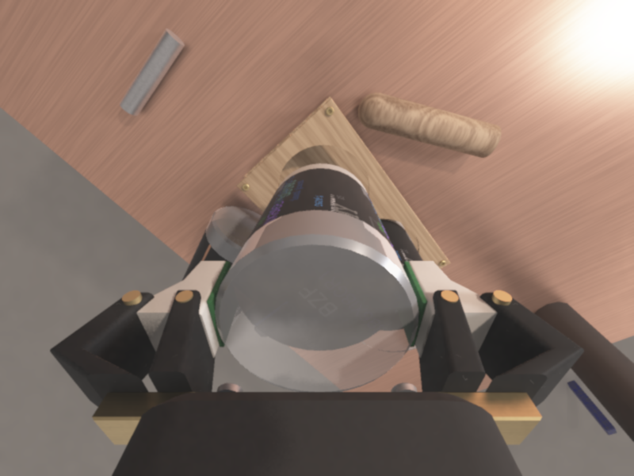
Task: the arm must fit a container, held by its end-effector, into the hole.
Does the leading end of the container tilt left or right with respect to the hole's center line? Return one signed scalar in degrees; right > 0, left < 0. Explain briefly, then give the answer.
Leading end at (321, 212)
50 mm back along its center line: (319, 250)
If it were straight, that would be at (321, 256)
The difference has a component of 2.0 px left
At about 2.12 px/mm, that's 2.0 / 2.12 = 0.9 mm
Its back end leans asin(0.9 / 50) = 1° that way, so its leading end points right
=> 1
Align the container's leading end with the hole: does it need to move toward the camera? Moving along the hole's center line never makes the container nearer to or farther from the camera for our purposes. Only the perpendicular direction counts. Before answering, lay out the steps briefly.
Leading end at (321, 212), hole at (323, 192)
Gap along the axis ≈ 43.7 mm
Pushed straight in, it lands at (320, 189)
Its miss has a component of 3.5 px toward the camera
Scale that way ≈ 1.23 px/mm
Offset = 3.5 / 1.23 = 2.8 mm
=> No
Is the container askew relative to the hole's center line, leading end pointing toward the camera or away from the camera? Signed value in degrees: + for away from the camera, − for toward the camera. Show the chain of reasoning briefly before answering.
If it were straight, the container would be seen about 25° from end-on
It's seen about 20° from end-on
Its back end leans 25 - 20 = 5° toward the camera, so its leading end points away from the camera
=> 5
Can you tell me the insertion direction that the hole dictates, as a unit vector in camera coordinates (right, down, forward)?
[0.01, -0.50, 0.87]
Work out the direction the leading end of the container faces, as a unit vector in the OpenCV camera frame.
[0.03, -0.43, 0.90]
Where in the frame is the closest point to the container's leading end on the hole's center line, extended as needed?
(324, 216)
